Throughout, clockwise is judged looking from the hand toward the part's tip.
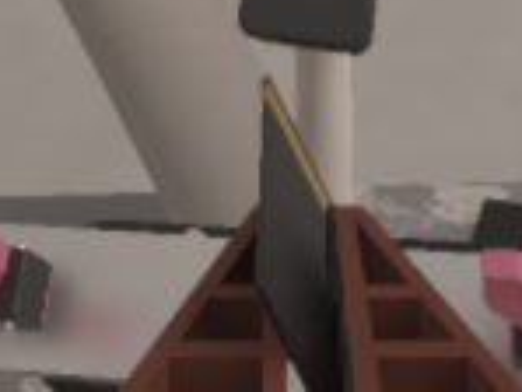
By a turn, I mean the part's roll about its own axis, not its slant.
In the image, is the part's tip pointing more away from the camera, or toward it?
away
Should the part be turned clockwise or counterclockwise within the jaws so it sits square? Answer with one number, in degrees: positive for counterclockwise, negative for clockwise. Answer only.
-28
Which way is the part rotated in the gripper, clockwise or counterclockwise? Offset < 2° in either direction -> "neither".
counterclockwise
